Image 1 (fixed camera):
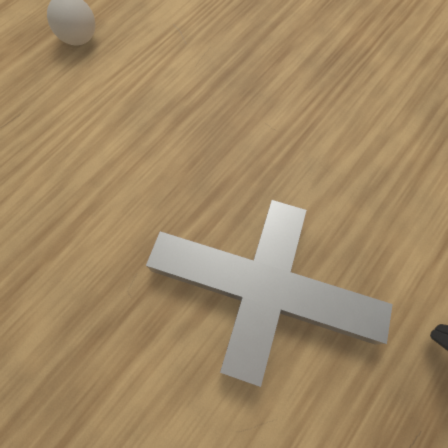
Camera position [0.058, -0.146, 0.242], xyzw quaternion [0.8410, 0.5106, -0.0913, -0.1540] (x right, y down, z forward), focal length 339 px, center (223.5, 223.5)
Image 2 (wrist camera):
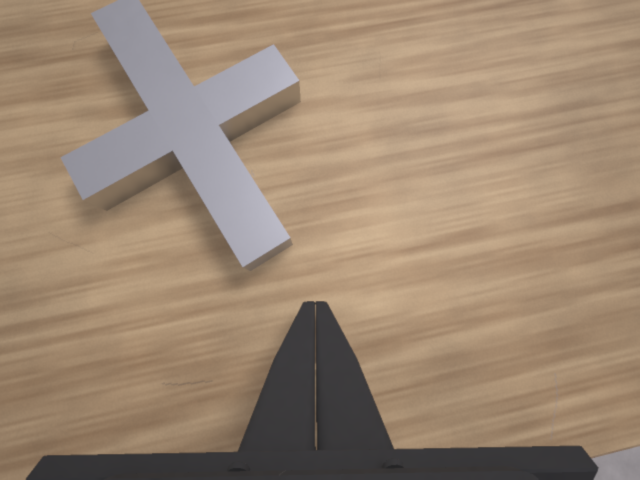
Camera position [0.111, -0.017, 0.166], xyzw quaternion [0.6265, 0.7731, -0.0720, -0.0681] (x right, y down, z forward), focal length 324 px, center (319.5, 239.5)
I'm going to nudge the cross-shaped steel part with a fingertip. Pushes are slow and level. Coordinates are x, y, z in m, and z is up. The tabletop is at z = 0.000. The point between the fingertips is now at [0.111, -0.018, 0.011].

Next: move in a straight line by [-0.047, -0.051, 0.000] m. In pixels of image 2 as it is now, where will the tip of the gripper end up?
[235, 189]

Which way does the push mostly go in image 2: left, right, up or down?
up

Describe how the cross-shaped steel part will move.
It slides along with almost no turn.
